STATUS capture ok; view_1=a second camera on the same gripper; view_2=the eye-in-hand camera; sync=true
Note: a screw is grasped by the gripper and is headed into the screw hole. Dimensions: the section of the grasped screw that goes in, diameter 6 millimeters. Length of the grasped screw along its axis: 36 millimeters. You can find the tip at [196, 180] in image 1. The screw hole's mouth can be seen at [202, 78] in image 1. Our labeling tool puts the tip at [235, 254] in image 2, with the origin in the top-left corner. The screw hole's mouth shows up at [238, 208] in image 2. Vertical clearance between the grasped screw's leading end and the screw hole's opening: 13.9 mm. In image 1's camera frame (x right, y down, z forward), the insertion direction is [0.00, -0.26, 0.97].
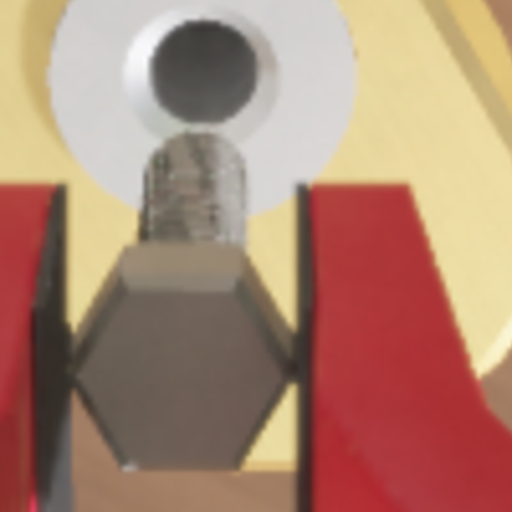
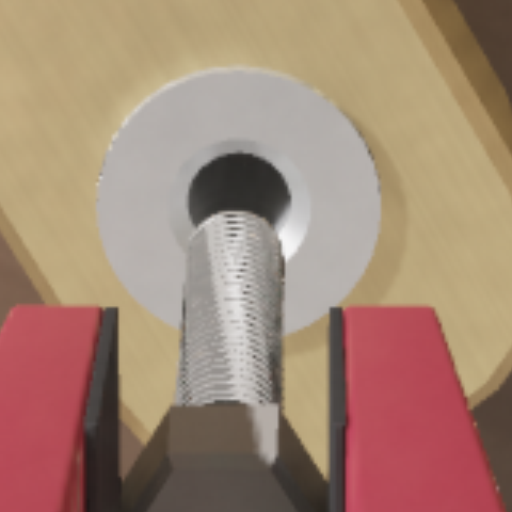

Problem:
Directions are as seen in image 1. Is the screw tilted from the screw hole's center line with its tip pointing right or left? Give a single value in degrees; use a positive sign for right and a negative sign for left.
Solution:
0
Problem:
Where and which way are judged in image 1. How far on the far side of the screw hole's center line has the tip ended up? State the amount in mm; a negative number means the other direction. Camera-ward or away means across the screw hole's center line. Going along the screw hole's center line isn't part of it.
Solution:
2
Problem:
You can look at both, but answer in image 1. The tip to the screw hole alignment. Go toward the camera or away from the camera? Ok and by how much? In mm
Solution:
Toward, 2 mm
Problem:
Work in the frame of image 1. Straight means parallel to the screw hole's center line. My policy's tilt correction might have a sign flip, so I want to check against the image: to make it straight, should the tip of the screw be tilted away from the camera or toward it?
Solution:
The tip should be tilted toward the camera.
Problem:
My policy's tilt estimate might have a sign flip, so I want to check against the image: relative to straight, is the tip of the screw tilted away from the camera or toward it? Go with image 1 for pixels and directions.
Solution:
The tip is tilted away from the camera.
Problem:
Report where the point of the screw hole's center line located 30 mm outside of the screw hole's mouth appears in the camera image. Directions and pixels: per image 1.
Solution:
[192, 256]
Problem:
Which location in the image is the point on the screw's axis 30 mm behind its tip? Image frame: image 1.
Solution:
[183, 338]
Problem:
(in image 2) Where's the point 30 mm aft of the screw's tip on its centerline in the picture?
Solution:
[224, 487]
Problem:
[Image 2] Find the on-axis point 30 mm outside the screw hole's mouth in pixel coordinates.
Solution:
[228, 372]
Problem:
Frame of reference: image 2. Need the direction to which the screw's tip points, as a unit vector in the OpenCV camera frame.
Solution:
[0.00, -0.34, 0.94]
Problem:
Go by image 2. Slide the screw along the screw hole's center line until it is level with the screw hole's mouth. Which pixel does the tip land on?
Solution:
[240, 185]
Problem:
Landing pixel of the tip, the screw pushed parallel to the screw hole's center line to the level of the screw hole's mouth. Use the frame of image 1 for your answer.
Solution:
[201, 102]
